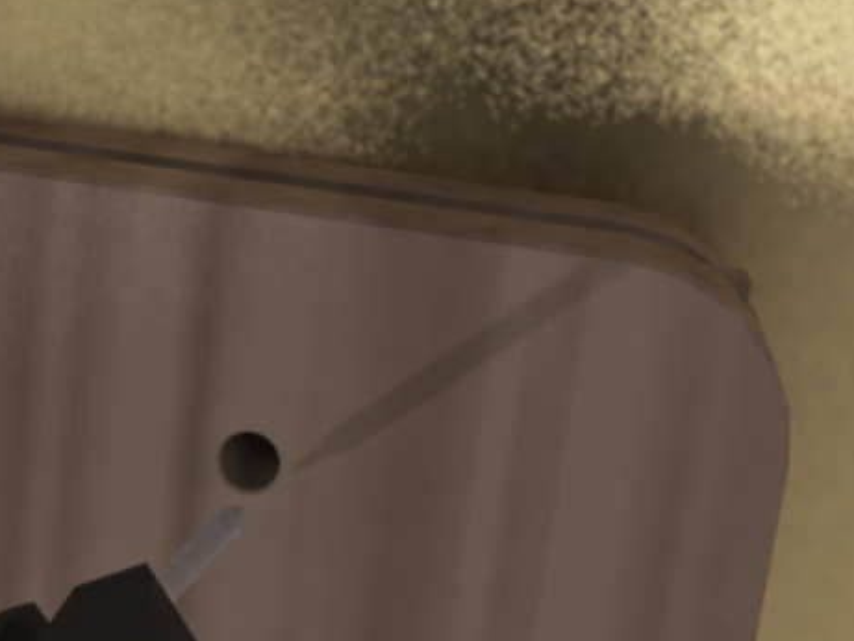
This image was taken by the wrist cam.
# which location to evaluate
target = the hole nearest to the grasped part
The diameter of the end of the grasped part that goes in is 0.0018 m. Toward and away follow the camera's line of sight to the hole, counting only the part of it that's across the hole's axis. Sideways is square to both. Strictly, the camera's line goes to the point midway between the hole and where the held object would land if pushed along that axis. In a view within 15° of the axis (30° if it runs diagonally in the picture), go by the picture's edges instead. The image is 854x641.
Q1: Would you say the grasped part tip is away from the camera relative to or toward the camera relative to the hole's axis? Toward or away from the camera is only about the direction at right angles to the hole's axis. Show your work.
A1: Leading end at (242, 508), hole at (248, 462)
Gap along the axis ≈ 2.1 mm
Pushed straight in, it lands at (248, 497)
Its miss has a component of 30.1 px away from the camera
Scale that way ≈ 14.24 px/mm
Offset = 30.1 / 14.24 = 2.1 mm
Final answer: Away
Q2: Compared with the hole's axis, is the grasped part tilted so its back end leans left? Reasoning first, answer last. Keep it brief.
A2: Leading end at (242, 508)
10 mm back along its center line: (191, 559)
If it were straight, that would be at (208, 568)
The difference has a component of 19.0 px left
At about 17.05 px/mm, that's 19.0 / 17.05 = 1.1 mm
Its back end leans asin(1.1 / 10) = 6° that way, so its leading end points right
Final answer: Yes
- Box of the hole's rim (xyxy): [217, 432, 279, 492]
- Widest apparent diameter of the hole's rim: 62 px
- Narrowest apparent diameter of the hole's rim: 58 px
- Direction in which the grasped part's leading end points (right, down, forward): [0.19, -0.17, 0.97]
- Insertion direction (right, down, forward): [0.09, -0.23, 0.97]
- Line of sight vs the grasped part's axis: 25 deg
